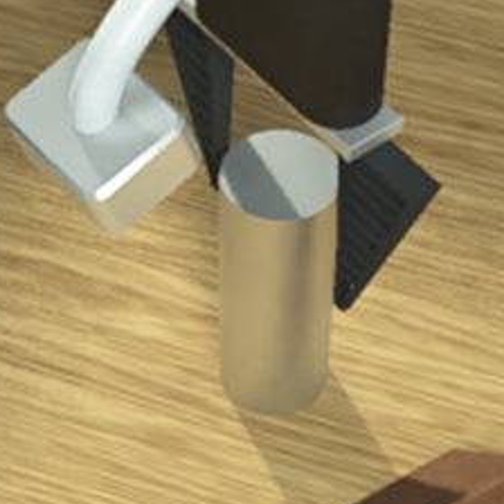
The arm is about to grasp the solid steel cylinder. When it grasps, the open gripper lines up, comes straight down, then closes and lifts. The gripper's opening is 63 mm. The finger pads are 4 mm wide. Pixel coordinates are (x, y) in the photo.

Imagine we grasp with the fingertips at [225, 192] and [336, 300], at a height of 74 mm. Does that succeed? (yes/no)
yes
